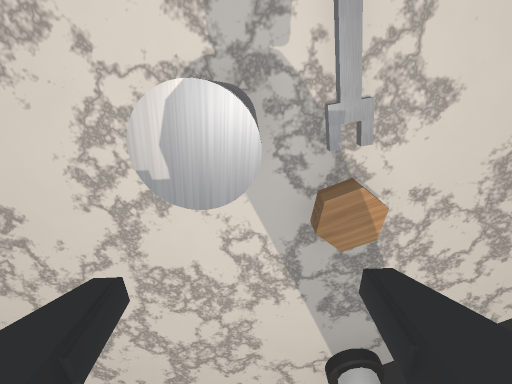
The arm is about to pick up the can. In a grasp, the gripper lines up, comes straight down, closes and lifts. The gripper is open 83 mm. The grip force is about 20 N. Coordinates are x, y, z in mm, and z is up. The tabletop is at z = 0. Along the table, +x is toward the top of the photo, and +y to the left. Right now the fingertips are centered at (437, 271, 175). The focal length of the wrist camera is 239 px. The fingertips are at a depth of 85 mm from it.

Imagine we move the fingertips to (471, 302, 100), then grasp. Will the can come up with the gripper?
Yes

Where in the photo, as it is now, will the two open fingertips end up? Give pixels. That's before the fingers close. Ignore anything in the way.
(120, 144) and (264, 140)

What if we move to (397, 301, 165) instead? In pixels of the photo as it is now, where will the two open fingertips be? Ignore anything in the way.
(89, 338) and (271, 331)

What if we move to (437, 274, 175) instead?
(119, 288) and (352, 280)

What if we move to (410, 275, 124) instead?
(171, 255) and (310, 251)

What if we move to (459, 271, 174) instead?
(113, 233) and (371, 224)
